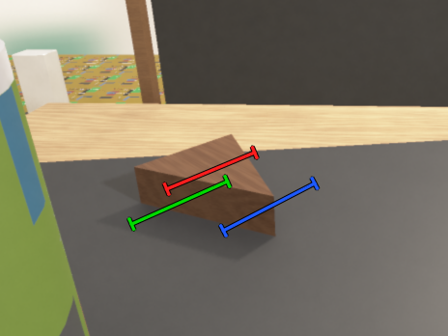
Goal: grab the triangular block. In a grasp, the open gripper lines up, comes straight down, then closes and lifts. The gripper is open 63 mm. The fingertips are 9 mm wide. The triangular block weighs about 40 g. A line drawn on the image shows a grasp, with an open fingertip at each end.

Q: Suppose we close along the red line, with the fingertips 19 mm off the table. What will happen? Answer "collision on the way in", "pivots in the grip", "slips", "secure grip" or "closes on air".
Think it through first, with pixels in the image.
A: Open fingertips: (166, 189) and (254, 152)
Way in: clear.
The fingers overlap it by 5 mm from their tips.
Width at the pads: 49 mm
Once gripped, the pads press on it about 25° from head-on.
Weight: about 40 g
Center of mass: (213, 181), 1 mm horizontally from the middle of where it's gripped
The pads can hold that.
Answer: secure grip
